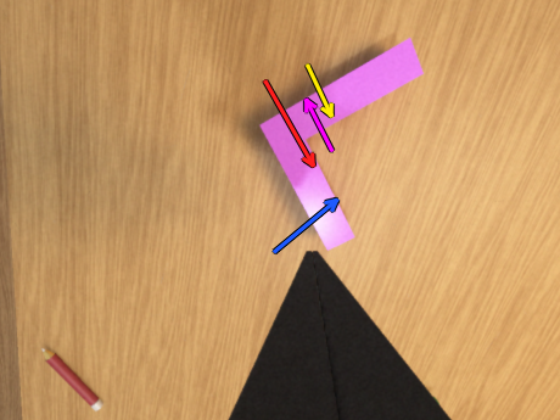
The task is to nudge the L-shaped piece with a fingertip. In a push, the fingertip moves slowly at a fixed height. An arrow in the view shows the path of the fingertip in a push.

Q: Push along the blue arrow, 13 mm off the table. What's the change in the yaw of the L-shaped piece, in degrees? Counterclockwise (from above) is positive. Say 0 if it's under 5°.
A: 21
